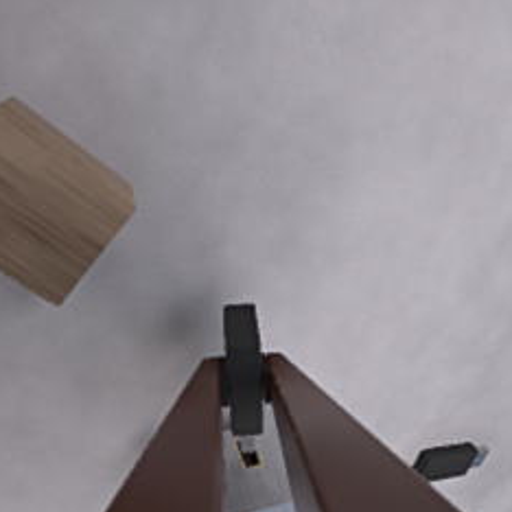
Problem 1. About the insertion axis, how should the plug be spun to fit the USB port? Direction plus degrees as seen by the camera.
CCW 12°

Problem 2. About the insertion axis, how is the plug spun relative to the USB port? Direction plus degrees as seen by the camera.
CW 12°

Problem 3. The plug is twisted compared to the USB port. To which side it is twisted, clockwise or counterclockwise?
Clockwise

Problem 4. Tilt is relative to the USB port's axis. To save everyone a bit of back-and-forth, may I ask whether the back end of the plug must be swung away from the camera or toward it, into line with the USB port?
Away

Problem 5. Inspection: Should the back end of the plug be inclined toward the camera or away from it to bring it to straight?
The back end should be inclined 8° away from the camera.

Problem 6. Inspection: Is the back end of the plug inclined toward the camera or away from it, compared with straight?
The back end is inclined 8° toward the camera.

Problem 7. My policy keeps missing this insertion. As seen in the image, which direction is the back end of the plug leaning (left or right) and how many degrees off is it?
Right, 2 degrees
